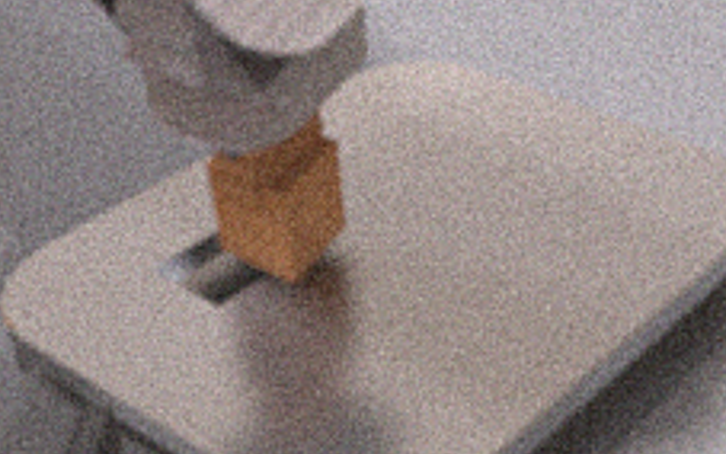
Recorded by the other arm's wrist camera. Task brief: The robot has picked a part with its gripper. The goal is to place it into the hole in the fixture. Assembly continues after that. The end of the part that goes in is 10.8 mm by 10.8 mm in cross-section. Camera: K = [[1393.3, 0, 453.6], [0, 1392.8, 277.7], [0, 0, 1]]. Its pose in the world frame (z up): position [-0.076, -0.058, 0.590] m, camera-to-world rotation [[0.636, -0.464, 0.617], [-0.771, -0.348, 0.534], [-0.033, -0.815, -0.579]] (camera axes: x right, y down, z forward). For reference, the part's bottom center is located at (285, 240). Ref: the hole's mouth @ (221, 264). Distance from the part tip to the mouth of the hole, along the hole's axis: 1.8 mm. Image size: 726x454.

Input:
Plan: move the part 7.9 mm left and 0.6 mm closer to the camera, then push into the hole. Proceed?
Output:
No. Swing the part's top 11° farther from the camera, pivoting on its bottom. Turn it 8° clockwise, as seen from its top. Then make that move, and guide it straight in.
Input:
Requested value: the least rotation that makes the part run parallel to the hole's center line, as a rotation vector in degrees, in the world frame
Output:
[-8, 8, 0]
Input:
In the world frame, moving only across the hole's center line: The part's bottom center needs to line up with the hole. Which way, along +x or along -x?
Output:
-x
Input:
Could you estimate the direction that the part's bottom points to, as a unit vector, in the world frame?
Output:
[0.14, 0.14, -0.98]
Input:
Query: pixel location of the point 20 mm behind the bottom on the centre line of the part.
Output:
(266, 113)
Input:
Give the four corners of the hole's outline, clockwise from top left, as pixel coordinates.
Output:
(149, 270), (224, 225), (294, 258), (218, 307)
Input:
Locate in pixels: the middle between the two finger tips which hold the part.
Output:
(266, 12)
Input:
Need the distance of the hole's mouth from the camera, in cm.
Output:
17.1 cm
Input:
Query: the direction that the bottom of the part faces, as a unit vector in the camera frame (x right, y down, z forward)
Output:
[0.02, 0.69, 0.73]
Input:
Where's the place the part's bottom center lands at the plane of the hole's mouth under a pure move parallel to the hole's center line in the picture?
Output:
(286, 252)
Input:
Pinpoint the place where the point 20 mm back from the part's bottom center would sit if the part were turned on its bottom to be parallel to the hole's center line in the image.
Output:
(266, 93)
